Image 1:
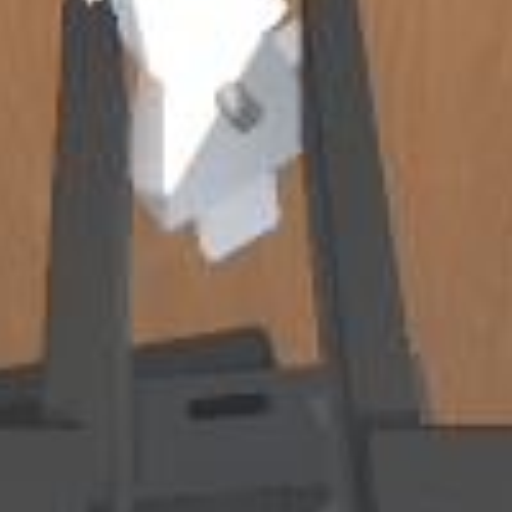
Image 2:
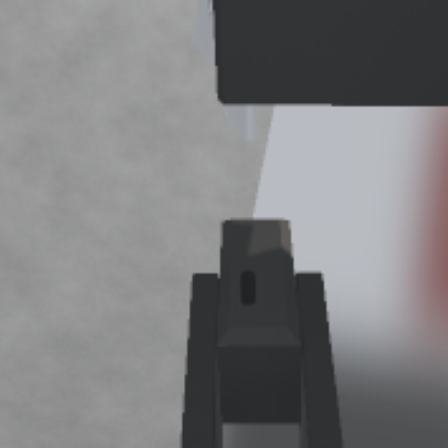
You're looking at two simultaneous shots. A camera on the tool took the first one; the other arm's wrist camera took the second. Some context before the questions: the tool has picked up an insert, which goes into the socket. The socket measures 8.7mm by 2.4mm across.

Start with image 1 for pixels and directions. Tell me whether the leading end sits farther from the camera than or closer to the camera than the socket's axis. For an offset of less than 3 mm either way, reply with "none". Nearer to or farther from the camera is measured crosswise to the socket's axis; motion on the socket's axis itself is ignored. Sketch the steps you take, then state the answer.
Image 1: leading end at [241, 235], socket at [228, 406]
Image 2: leading end at [241, 127], socket at [248, 287]
Let g be the gap along the axis, d the offset away from image 1's camera, and s the offset to the right in image 1
s ≈ 3.2 mm
In image 1 it looks 14.3 mm out along the axis: 0.5 g + 0.86 d - 0.02 s = 14.3
In image 2 it looks 23.4 mm out along the axis: 0.76 g + 0.02 d + 0.65 s = 23.4
Solving: g = 28.0 mm, d = 0.4 mm
Answer: none

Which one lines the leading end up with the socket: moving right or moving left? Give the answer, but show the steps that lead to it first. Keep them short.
Leading end at [241, 235], socket at [228, 406]
Gap along the axis ≈ 28.0 mm
Pushed straight in, it lands at [259, 400]
Its miss has a component of 31.2 px right
Scale that way ≈ 9.63 px/mm
Offset = 31.2 / 9.63 = 3.2 mm
Answer: left

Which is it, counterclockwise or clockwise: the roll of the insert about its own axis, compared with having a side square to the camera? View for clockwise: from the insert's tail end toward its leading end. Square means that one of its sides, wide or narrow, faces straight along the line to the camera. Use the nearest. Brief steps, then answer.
Across its leading end, its midline runs from [206, 255] to [275, 214]
Square to the camera, that would run from [200, 241] to [281, 228]
So it's rolled about 24° counterclockwise
Answer: counterclockwise

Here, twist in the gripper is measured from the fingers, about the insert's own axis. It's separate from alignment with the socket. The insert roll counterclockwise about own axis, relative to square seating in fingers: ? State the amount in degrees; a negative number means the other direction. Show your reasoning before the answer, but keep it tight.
Across its leading end, its midline runs from [206, 255] to [275, 214]
Square in the fingers, that would run from [200, 237] to [282, 232]
So it's rolled about 31° counterclockwise
Answer: 31

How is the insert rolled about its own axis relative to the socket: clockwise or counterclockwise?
counterclockwise

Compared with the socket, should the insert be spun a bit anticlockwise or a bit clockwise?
clockwise
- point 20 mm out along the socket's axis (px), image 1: [213, 291]
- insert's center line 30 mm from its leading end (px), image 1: [200, 17]
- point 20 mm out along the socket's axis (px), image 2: [244, 184]
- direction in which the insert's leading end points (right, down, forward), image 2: [0.05, 0.88, 0.48]
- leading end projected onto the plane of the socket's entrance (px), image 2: [246, 274]

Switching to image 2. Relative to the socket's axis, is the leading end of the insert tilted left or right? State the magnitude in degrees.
0°
